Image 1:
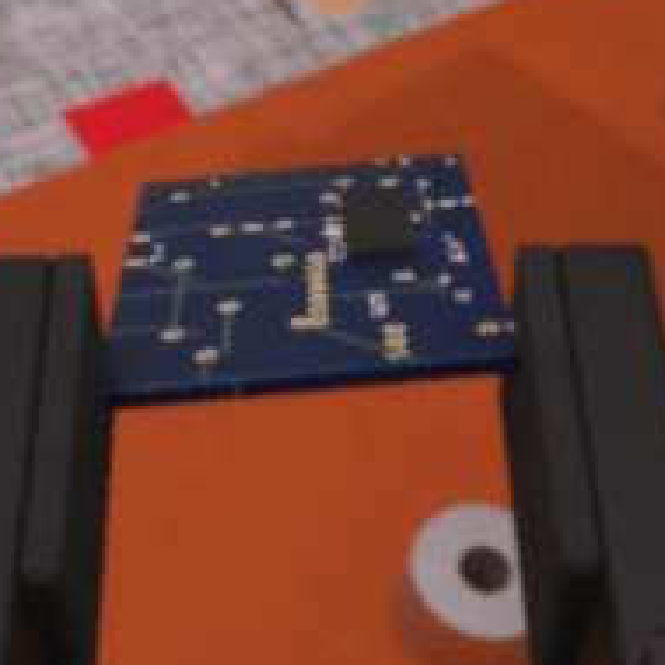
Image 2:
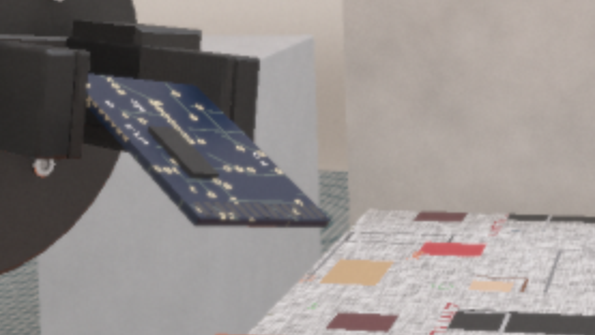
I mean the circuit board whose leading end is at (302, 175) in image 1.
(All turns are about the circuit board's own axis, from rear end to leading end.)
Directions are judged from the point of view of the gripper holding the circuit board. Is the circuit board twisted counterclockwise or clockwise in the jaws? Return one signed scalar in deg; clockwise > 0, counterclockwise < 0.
-5
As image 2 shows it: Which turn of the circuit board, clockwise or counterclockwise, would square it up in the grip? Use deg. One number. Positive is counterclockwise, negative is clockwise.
5
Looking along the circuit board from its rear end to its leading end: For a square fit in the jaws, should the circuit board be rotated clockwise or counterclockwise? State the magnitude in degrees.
clockwise, 5 deg
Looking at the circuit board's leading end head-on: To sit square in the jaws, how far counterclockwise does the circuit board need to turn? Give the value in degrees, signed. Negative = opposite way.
5
